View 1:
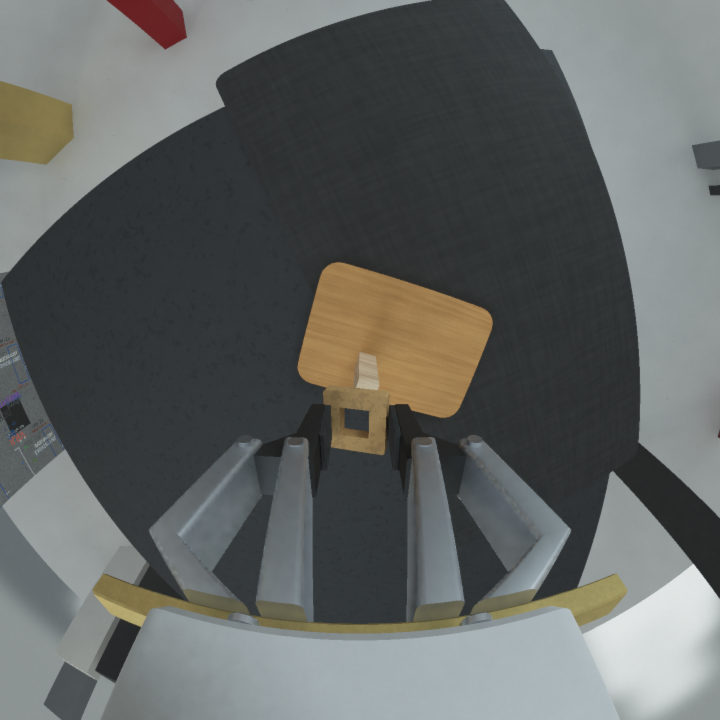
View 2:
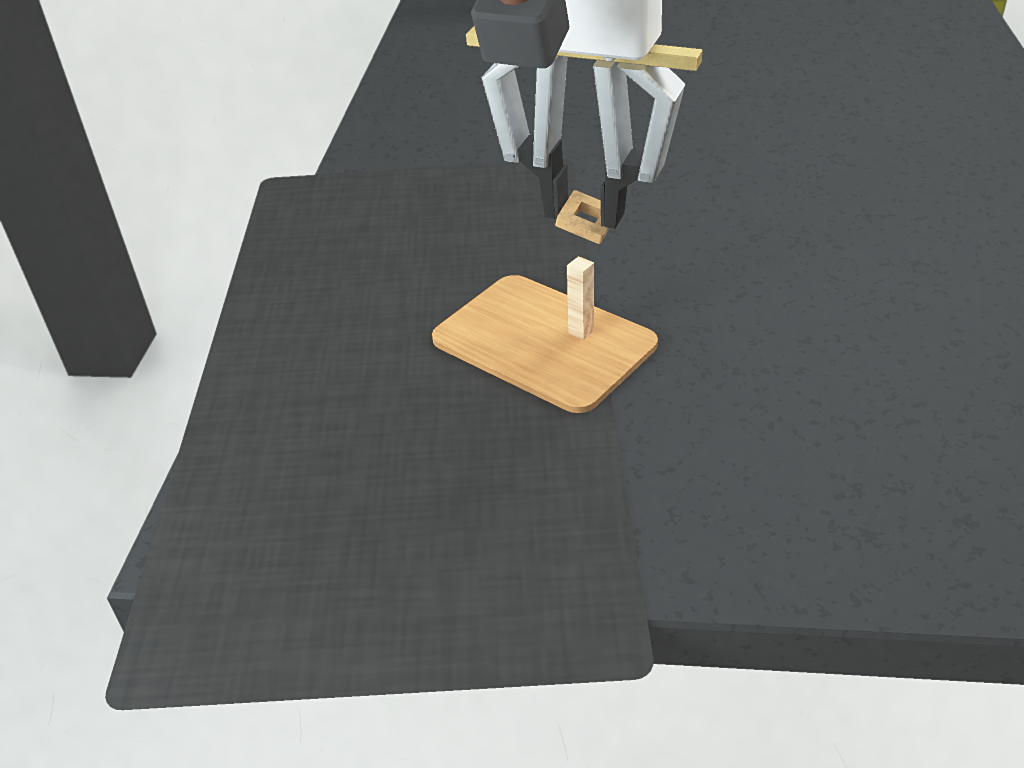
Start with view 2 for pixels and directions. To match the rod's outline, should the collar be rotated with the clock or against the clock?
with
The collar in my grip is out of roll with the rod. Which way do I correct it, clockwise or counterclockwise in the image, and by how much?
Clockwise, by 16.4°.
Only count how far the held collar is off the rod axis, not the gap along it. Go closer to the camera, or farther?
Farther.
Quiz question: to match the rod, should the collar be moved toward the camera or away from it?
Away from it
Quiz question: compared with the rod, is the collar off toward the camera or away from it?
Toward it
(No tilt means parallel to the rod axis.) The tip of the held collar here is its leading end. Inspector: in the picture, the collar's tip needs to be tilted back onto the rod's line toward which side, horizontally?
Right
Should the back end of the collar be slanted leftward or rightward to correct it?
It should be slanted leftward.
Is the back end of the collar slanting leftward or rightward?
It slants rightward.
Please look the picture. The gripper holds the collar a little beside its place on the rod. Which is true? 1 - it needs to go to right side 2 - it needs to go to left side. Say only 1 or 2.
2
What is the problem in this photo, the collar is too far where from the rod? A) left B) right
B
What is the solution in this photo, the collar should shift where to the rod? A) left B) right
A
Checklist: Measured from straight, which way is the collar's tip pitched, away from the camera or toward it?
The tip is pitched 9.2° away from the camera.
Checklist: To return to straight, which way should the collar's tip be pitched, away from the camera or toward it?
The tip should be pitched 9.2° toward the camera.
